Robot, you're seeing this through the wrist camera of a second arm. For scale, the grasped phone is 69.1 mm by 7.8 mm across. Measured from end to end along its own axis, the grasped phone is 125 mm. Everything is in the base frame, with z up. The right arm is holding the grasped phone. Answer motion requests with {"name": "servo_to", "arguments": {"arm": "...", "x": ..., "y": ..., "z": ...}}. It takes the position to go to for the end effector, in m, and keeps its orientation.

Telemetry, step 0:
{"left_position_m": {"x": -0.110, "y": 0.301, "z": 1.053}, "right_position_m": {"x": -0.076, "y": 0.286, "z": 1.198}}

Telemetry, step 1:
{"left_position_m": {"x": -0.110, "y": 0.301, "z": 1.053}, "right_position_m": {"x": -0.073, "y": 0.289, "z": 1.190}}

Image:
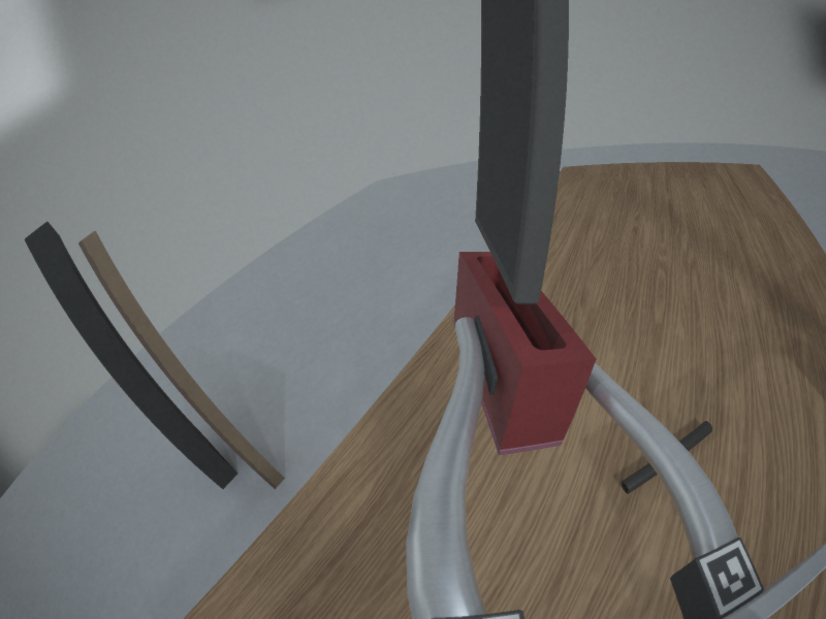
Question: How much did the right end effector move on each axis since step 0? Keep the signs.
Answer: {"x": 0.003, "y": 0.003, "z": -0.008}
